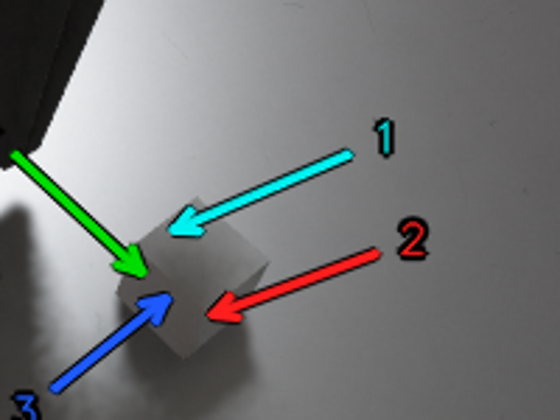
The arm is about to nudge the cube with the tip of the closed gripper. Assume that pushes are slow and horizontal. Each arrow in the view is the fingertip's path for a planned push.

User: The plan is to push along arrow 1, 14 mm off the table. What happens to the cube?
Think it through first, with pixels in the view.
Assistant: The push goes from (348, 154) to (174, 230).
In the view, it goes mostly left.
The center of mass is at (190, 277). Projected to the push's height, it's at (194, 268).
The push's line passes above the center of mass.
Pushing left, above the center of mass, turns it counterclockwise.
Answer: It slides, and turns counterclockwise by about 40° (seen from above).
